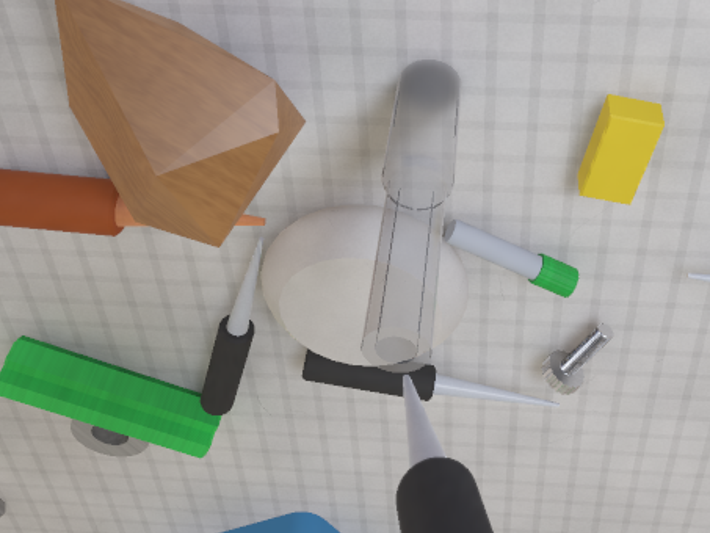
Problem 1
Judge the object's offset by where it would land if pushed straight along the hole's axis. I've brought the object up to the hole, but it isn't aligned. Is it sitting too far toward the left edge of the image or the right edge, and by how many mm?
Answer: The right edge, 3 mm

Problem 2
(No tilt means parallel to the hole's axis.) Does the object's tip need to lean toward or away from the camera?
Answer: It needs to lean toward the camera.

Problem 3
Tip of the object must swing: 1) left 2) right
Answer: 2

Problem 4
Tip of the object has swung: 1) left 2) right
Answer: 1
